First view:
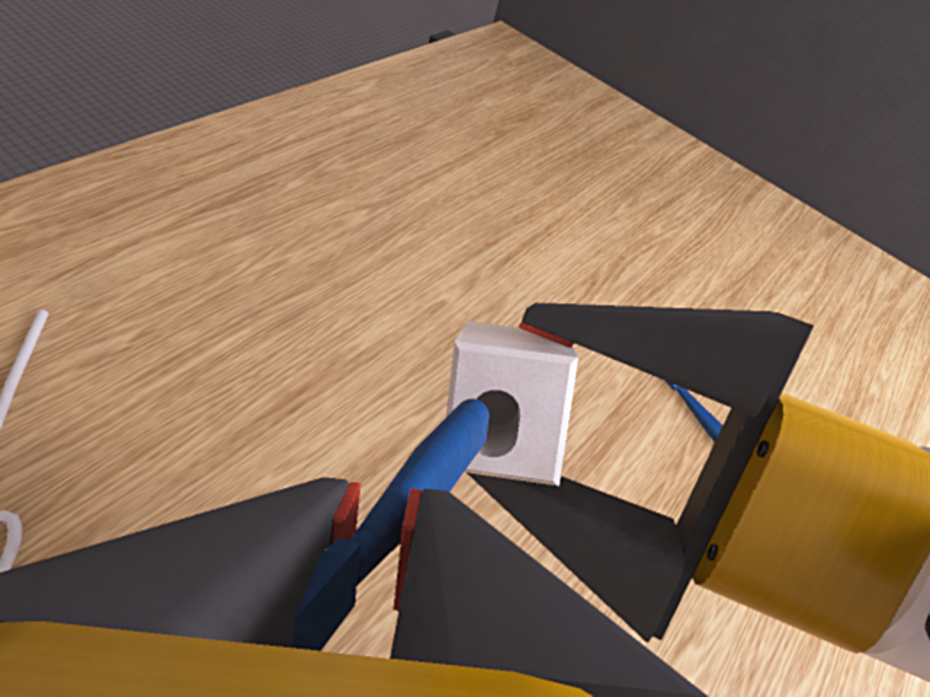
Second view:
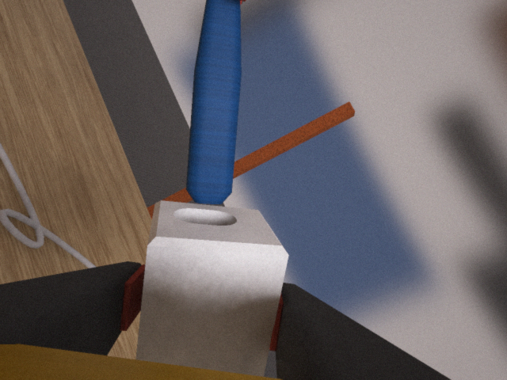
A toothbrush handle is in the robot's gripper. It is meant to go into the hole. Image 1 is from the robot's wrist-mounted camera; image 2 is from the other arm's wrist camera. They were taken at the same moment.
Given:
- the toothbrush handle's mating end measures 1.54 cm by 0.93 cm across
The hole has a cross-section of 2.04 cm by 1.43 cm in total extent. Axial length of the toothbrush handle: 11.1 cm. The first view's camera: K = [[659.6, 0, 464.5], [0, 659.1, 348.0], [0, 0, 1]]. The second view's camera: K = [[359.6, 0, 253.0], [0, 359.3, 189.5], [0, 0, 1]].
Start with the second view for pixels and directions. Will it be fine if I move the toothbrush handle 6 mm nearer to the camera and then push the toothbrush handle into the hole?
No. Swing the toothbrush handle's rear end 4° to the right and 9° nearer to the camera, pivoting on its leading end. Then make that move, and push it straight in.
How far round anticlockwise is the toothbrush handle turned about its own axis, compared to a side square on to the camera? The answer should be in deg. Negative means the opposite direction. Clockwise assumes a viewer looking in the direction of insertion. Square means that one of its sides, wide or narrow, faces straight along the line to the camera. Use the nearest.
6
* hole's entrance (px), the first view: (494, 423)
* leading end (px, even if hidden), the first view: (474, 420)
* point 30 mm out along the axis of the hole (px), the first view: (489, 457)
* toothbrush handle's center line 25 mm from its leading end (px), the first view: (450, 449)
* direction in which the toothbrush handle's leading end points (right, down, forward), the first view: [0.25, -0.18, 0.95]
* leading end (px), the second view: (208, 202)
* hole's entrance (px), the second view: (205, 216)
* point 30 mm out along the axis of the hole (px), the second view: (218, 123)
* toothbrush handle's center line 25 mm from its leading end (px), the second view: (214, 127)
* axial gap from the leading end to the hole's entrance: 3 mm
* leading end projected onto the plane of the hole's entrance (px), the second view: (207, 211)
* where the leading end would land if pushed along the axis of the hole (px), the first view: (475, 418)
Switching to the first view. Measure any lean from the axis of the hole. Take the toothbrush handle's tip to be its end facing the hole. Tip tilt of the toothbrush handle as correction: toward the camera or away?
As correction, the tip should be tilted 3° away from the camera.
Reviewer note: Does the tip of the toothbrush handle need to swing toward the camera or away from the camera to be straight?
The tip needs to swing 3° away from the camera.
